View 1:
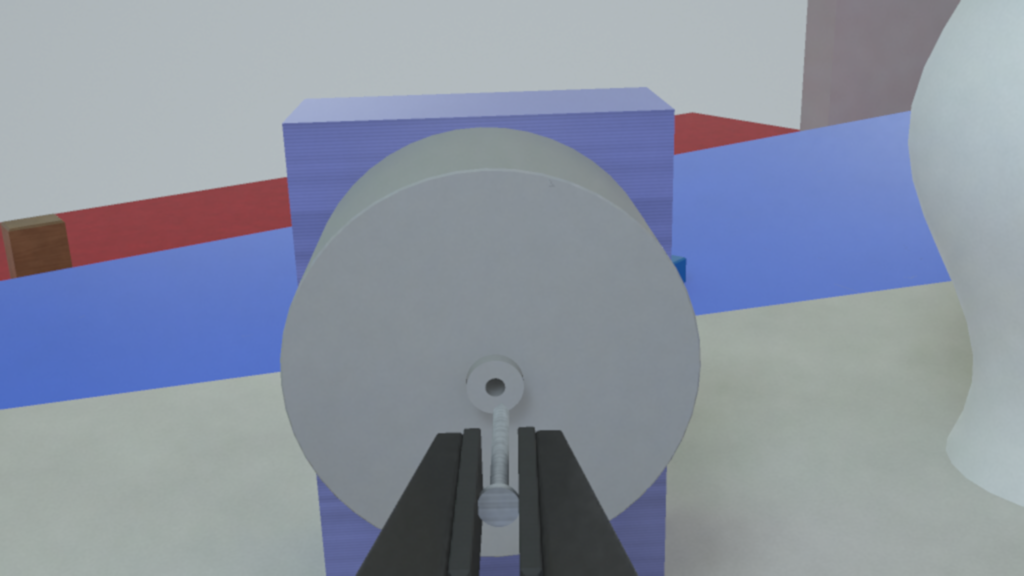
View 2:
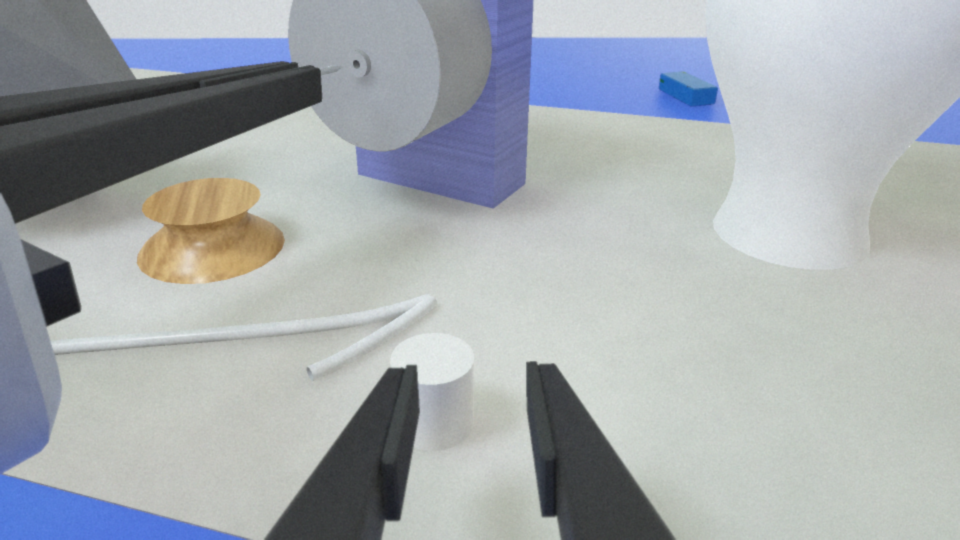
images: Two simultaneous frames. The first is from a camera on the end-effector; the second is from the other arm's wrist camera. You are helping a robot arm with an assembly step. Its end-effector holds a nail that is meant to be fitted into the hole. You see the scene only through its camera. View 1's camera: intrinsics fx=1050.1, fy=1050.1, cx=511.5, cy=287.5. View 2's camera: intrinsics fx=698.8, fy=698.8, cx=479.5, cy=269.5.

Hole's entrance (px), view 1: (495, 387)
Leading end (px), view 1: (501, 403)
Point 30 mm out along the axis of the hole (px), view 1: (503, 487)
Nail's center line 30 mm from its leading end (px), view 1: (498, 501)
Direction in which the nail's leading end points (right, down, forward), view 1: [0.00, -0.27, 0.96]
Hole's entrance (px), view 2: (356, 64)
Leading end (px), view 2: (341, 66)
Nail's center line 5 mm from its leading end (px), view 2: (331, 69)
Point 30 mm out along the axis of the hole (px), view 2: (293, 86)
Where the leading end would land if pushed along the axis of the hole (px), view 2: (357, 61)
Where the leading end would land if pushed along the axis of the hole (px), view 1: (499, 380)

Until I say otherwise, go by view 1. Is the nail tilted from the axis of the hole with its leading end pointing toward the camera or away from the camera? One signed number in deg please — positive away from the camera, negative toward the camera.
3

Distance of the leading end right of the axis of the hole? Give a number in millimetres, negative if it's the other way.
0.7

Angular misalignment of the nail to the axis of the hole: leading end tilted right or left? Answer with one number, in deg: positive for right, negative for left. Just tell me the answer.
3

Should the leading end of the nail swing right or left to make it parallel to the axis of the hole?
Left

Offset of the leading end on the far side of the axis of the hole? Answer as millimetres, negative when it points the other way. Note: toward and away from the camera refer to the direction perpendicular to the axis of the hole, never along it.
-1.0

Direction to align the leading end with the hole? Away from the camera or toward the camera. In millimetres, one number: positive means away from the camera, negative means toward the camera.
1.0

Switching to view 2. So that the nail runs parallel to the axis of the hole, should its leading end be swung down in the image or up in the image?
Up

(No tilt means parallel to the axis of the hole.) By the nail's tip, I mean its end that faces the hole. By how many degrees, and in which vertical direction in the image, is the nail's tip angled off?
4° down

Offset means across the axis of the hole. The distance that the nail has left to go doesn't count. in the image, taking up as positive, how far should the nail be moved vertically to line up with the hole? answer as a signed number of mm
-0.7 mm
